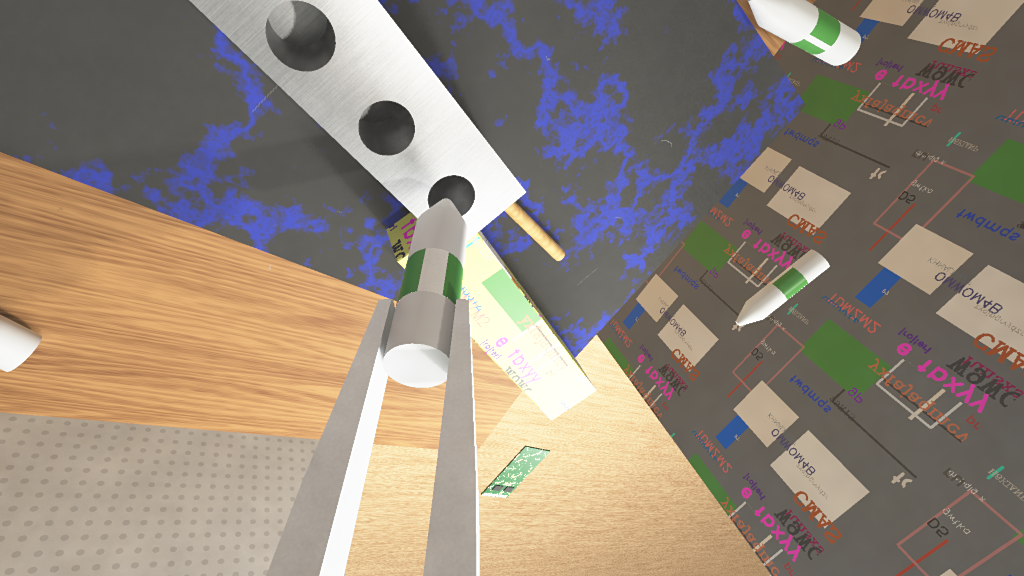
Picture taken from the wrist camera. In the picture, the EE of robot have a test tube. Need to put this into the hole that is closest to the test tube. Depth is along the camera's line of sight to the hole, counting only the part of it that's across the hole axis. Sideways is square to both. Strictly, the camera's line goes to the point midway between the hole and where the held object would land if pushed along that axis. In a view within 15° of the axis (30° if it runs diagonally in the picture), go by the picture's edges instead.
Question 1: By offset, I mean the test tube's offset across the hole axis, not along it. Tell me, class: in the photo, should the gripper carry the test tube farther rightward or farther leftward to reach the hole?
It should carry it farther rightward.

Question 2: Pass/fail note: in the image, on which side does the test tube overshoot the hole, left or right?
Left

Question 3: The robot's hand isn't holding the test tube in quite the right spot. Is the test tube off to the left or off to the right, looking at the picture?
It's off to the left.

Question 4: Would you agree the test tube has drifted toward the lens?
Yes

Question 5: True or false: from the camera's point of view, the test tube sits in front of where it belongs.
True

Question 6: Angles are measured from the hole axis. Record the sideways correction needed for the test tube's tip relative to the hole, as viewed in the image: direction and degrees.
Left, 20°

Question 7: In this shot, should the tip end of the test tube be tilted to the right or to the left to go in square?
It should be tilted to the left.

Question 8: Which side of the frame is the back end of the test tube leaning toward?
Left
